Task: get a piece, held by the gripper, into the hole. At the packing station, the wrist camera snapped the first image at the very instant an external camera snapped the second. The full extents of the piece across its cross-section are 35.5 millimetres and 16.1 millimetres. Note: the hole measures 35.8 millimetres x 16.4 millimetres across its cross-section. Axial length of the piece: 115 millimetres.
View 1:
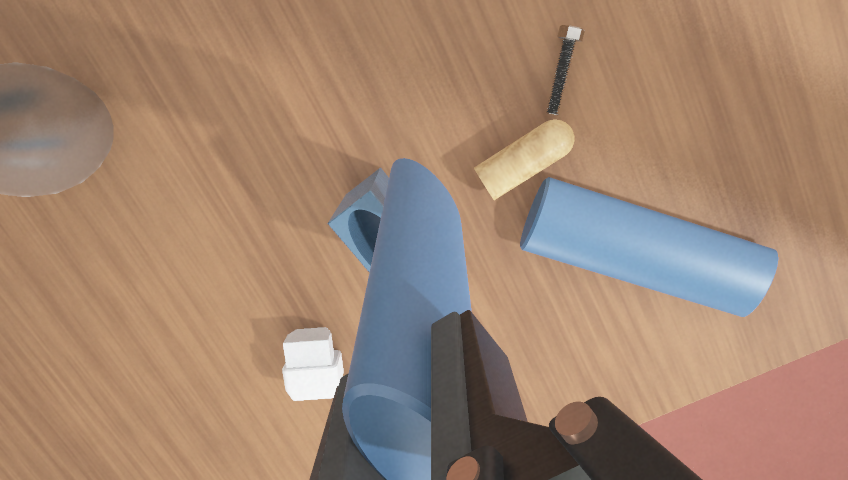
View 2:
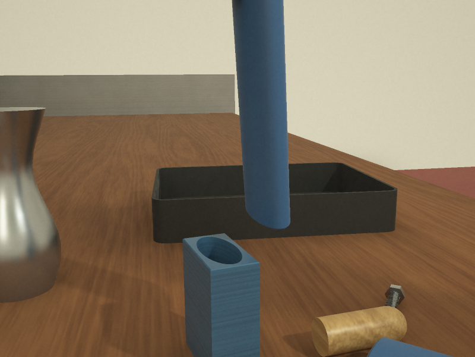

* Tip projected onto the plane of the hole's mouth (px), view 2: (266, 237)

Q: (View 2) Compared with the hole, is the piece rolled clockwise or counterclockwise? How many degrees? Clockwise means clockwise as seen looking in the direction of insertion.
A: 2° clockwise

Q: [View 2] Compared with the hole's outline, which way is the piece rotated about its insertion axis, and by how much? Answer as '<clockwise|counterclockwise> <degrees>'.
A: clockwise 2
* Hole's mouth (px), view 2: (218, 249)
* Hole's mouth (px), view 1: (382, 248)
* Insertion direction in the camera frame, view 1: [-0.01, -0.29, 0.96]
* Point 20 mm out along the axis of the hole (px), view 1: (378, 265)
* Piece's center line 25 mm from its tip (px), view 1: (426, 229)
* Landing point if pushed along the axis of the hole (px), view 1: (426, 193)
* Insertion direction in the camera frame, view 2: [0.01, 0.98, 0.20]
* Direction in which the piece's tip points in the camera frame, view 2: [0.07, 0.94, 0.34]
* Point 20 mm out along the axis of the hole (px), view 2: (217, 203)
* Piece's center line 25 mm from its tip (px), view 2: (264, 163)

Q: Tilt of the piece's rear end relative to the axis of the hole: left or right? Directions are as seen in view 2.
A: Left

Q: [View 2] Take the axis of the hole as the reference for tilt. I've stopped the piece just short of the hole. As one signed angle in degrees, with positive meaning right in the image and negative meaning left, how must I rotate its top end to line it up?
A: 3°
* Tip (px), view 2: (267, 215)

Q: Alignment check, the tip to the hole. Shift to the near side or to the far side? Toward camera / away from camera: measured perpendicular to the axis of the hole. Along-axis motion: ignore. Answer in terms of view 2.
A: Near side

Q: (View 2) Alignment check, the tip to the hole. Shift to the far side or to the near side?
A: Near side
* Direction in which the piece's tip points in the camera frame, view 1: [0.00, -0.43, 0.90]

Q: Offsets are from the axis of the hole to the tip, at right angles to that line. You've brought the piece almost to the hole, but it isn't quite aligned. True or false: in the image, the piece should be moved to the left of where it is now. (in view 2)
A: True
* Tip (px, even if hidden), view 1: (426, 199)

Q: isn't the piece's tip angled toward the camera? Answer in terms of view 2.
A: no

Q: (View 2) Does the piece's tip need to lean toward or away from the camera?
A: It needs to lean toward the camera.

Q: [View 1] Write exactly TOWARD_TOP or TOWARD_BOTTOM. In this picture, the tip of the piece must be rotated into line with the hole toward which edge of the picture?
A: TOWARD_BOTTOM

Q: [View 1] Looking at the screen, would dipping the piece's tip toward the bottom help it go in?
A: Yes

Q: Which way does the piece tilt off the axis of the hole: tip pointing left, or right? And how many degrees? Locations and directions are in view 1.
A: 1° right
